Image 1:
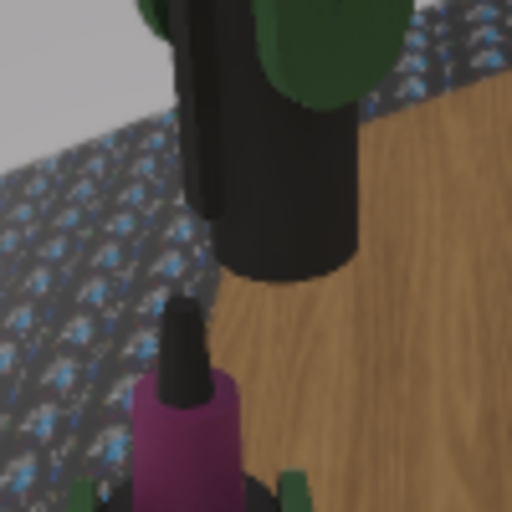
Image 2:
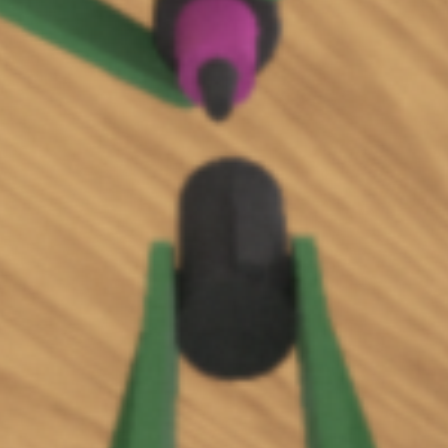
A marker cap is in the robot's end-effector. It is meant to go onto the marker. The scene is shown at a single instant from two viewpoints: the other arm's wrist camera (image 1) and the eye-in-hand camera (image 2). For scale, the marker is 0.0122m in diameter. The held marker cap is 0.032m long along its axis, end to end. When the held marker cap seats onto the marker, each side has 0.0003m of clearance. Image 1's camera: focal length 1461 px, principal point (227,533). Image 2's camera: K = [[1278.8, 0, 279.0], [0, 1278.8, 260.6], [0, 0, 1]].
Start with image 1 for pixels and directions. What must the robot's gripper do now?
Tilt the marker cap's tail end 2° right, pivoting on its leading end. Shift the marker cap 10 mm left and 10 mm to the near side. Then push it straight on.
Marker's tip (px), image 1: (181,303)
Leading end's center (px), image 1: (285,246)
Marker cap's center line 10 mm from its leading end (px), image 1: (282,156)
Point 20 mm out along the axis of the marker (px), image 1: (174,106)
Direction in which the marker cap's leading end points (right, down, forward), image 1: [0.06, 0.75, 0.66]
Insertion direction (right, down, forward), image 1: [0.01, 0.77, 0.63]
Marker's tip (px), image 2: (218,110)
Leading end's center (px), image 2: (231,202)
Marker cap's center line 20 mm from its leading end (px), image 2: (234,277)
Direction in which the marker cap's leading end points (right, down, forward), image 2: [-0.05, -0.52, 0.85]
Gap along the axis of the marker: 1 mm
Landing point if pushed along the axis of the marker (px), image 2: (230,201)
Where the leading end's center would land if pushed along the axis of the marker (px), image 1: (285,251)
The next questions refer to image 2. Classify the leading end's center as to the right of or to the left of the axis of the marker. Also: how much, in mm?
1 mm right
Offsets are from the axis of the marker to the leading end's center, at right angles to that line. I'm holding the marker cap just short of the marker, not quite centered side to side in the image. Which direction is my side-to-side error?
Rightward.
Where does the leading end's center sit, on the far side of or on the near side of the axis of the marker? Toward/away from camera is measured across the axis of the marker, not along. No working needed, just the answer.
Far side
